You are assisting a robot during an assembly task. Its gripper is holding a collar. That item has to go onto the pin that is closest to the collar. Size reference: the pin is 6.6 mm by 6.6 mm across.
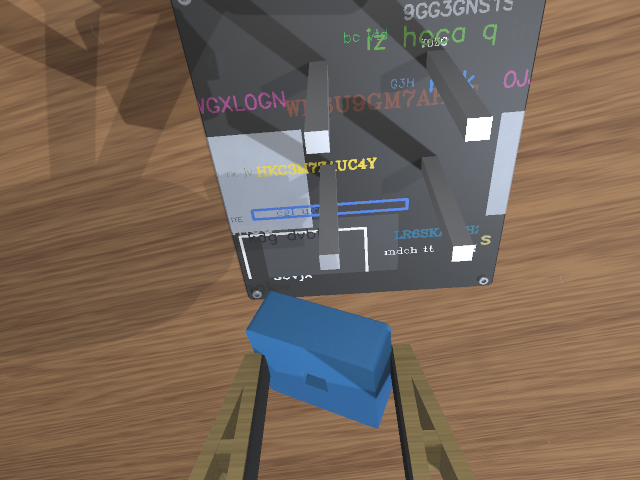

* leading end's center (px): (333, 340)
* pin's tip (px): (329, 262)
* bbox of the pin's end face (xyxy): [318, 253, 340, 270]
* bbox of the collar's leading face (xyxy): [267, 288, 393, 387]
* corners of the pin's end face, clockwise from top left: (318, 255), (338, 253), (340, 268), (320, 270)
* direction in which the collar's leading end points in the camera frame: [0.39, -0.70, 0.59]
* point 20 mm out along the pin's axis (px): (330, 306)
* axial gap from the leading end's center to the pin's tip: 33.0 mm
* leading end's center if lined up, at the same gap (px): (330, 340)
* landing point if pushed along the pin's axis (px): (331, 262)
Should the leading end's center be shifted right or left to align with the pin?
left
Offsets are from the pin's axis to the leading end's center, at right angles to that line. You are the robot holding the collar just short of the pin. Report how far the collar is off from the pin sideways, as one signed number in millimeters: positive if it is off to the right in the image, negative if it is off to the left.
+0.7 mm
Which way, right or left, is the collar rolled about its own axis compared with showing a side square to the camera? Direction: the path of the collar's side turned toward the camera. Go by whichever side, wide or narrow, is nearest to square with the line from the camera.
left
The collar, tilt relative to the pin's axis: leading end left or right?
right
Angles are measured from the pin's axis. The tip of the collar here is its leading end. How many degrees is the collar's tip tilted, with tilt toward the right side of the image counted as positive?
23°
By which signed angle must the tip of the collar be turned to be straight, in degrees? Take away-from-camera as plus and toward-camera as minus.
+11°
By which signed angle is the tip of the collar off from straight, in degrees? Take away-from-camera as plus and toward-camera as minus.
-11°
